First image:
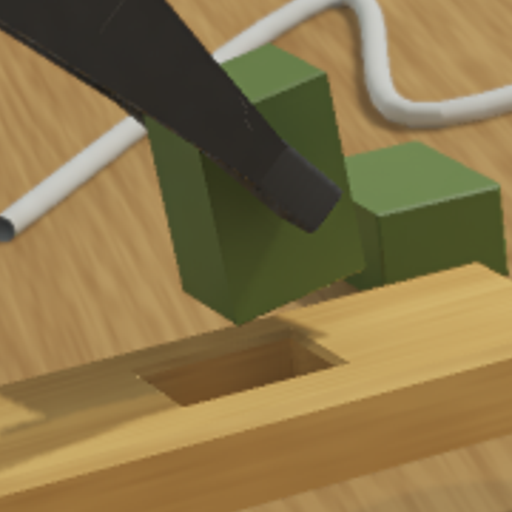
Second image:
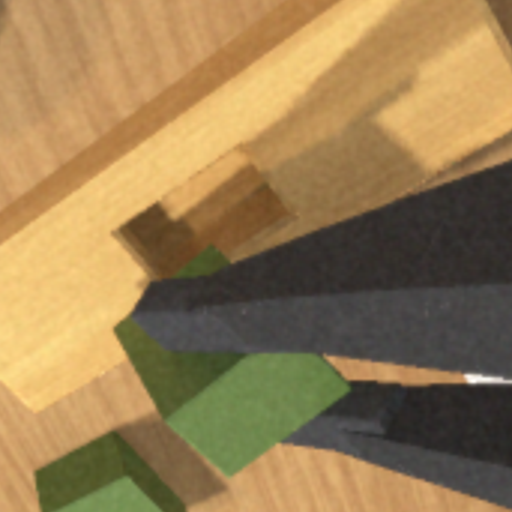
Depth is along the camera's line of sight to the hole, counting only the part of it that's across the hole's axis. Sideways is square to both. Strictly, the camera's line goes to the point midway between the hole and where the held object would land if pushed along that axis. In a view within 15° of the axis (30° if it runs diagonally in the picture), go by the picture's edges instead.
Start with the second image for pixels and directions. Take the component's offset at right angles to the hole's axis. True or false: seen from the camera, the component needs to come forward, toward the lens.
True

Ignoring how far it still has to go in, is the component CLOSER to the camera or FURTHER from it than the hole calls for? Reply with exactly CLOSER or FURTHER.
FURTHER

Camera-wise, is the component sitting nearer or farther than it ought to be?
farther

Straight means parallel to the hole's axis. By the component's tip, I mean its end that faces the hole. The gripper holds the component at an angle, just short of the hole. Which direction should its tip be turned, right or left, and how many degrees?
Right, 6 degrees

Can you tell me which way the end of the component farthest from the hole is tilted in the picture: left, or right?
Right

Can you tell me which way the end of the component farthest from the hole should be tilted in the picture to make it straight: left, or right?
Left

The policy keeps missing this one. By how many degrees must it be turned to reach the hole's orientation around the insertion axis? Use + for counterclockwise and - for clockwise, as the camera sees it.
-5°

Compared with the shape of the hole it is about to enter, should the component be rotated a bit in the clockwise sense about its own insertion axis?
Yes

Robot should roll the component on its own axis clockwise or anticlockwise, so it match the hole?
clockwise

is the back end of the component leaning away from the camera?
no

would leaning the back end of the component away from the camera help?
yes

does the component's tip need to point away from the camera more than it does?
no

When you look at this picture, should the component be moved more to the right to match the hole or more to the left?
right

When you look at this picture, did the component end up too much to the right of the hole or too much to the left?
left
